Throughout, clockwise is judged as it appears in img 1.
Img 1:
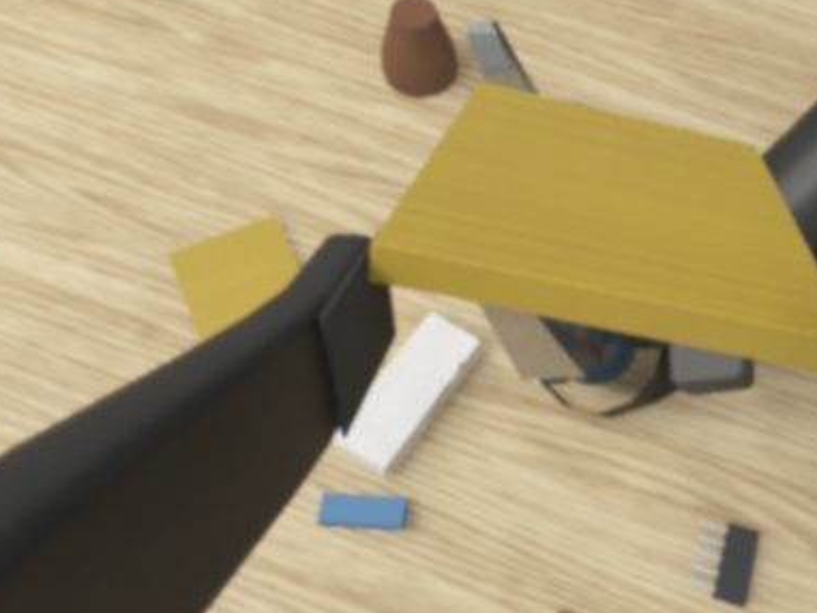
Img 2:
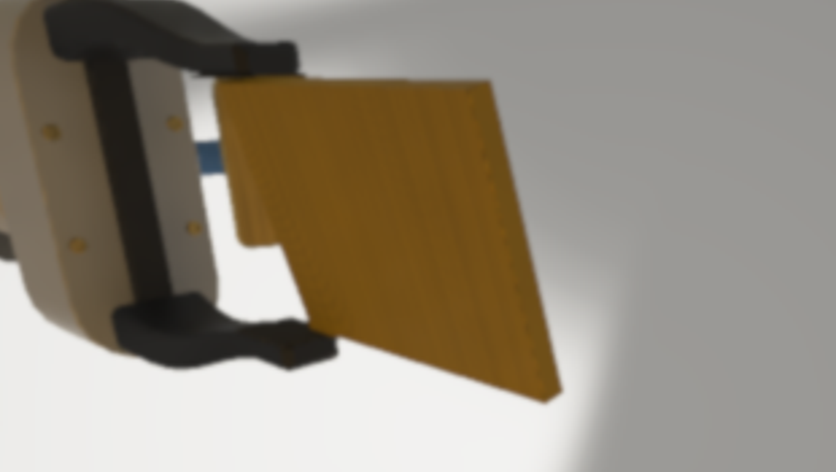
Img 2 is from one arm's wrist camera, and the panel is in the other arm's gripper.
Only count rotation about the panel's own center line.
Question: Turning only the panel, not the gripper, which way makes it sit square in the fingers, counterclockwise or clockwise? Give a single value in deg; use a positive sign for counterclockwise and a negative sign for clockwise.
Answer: 13
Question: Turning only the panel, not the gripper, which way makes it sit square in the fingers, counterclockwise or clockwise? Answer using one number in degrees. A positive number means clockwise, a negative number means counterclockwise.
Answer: -13
